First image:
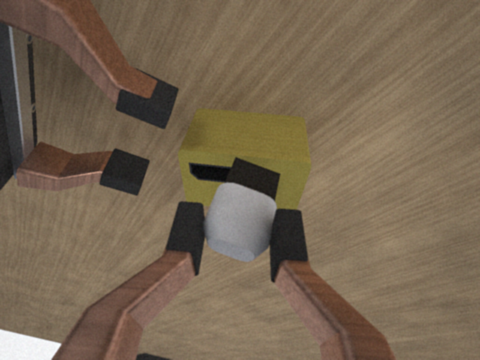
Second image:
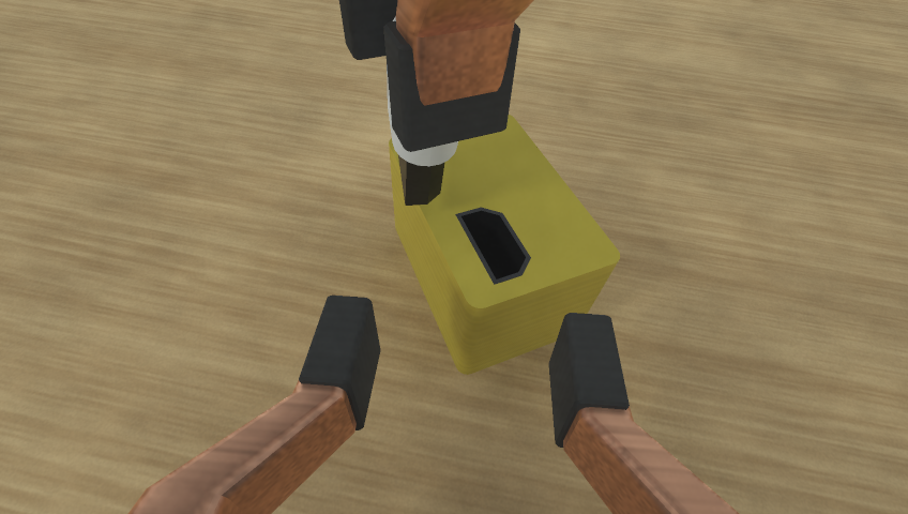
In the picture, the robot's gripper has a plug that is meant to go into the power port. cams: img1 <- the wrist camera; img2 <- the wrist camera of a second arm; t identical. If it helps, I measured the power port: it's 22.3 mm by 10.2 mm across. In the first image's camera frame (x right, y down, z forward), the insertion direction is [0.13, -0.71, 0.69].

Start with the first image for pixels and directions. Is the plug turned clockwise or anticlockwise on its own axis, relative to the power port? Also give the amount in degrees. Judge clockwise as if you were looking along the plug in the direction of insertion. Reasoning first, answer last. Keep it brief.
Across its leading end, its midline runs from (233, 163) to (276, 179)
Matched to the power port, that would run from (232, 167) to (278, 176)
So it's rolled about 12° clockwise
Answer: 12° clockwise
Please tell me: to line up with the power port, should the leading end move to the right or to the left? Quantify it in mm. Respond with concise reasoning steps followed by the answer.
Leading end at (254, 171), power port at (212, 173)
Gap along the axis ≈ 9.0 mm
Pushed straight in, it lands at (256, 158)
Its miss has a component of 40.4 px to the right
Scale that way ≈ 1.95 px/mm
Offset = 40.4 / 1.95 = 20.7 mm
Answer: 20.7 mm left
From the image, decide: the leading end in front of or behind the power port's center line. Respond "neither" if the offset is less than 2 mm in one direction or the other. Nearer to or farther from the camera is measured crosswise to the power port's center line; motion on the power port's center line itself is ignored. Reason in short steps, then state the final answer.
The first image: leading end at (254, 171), power port at (212, 173)
The second image: leading end at (418, 171), power port at (495, 241)
Let g be the gap along the axis, d the offset away from the first image's camera, and s the offset to the right in the first image
s ≈ 20.7 mm
In the first image it looks -5.7 mm out along the axis: 0.72 g + 0.69 d - 0.08 s = -5.7
In the second image it looks -23.6 mm across the axis (right is positive): 0.88 d - 0.48 s = -23.6
Solving: g = 9.3 mm, d = -15.5 mm
Answer: In front
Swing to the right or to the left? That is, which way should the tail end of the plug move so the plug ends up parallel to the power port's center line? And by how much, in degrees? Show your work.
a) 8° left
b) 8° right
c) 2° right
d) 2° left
Leading end at (254, 171)
30 mm back along its center line: (238, 224)
If it were straight, that would be at (250, 226)
The difference has a component of 11.4 px to the left
At about 2.62 px/mm, that's 11.4 / 2.62 = 4.4 mm
Its tail end leans asin(4.4 / 30) = 8° that way, so its leading end points to the right
Answer: b
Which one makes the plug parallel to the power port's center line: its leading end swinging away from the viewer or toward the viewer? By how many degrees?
1° away
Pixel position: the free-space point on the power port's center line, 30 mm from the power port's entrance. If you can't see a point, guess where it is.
(200, 219)
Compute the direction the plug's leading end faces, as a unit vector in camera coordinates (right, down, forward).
[0.27, -0.69, 0.67]
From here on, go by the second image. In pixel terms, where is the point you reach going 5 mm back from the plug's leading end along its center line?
(419, 159)
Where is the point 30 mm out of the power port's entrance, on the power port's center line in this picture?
(513, 151)
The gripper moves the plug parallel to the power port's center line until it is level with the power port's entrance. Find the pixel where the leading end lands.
(418, 195)
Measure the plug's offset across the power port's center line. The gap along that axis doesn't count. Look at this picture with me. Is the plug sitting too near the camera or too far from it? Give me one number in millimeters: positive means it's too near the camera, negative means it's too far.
-14.0 mm
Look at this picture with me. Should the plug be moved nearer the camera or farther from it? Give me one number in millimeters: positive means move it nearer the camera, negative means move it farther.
+14.0 mm
